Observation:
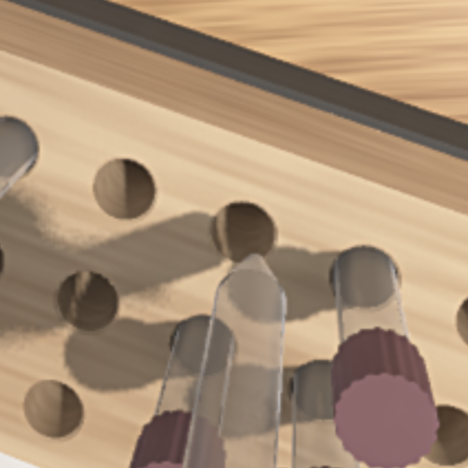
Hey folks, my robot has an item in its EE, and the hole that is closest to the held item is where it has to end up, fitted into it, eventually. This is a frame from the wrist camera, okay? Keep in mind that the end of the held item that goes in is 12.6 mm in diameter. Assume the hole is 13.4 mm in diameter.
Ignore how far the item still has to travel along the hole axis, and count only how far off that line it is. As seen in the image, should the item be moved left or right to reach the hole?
Left
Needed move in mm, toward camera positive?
-1.5 mm
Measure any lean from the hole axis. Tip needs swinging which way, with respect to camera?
Away from the camera.
